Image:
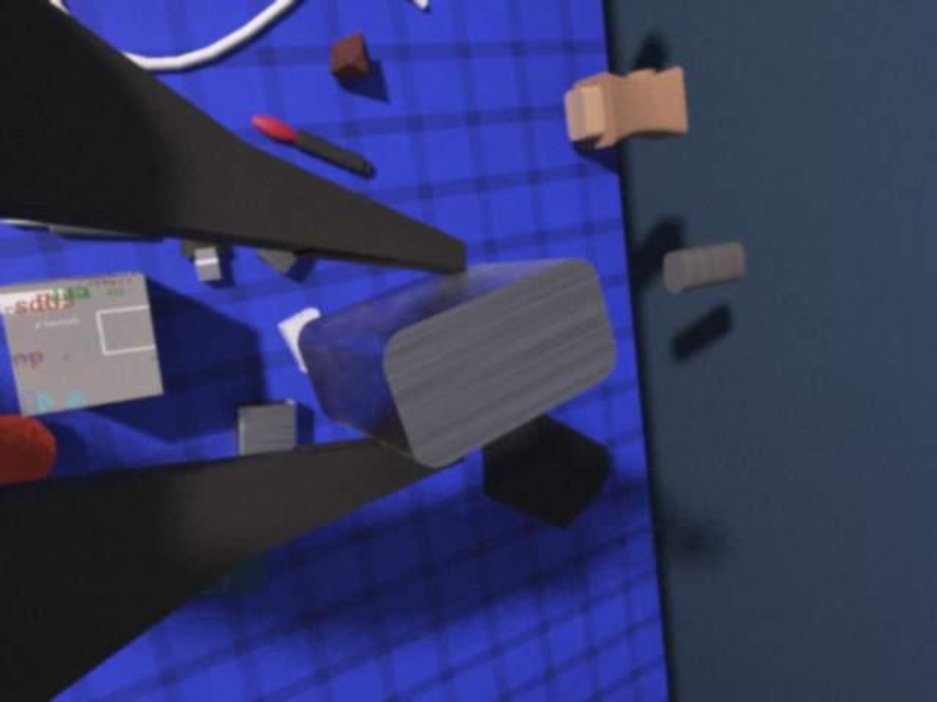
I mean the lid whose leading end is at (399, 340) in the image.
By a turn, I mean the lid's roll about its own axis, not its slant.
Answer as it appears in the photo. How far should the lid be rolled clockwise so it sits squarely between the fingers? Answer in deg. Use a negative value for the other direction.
22
